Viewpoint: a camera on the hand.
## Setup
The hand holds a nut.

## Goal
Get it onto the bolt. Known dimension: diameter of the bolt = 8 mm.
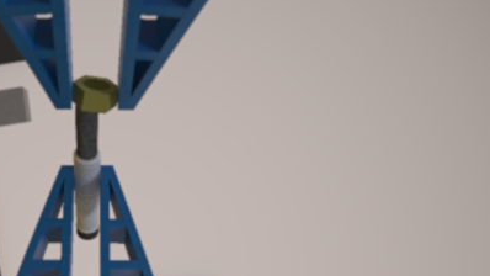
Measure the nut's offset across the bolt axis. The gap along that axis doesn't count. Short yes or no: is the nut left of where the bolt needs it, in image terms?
No
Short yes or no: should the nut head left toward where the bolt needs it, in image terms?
Yes
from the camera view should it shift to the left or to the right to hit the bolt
to the left
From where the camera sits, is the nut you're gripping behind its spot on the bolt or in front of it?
In front
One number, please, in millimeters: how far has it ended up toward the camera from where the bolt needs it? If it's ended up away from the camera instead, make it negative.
+3.6 mm
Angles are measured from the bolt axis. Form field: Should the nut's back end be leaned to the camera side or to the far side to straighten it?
The back end should be leaned 14° to the camera side.
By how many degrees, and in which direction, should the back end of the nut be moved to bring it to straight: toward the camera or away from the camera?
14°, toward the camera
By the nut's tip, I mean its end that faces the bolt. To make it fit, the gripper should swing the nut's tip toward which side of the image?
Right
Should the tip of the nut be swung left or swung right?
It should be swung right.
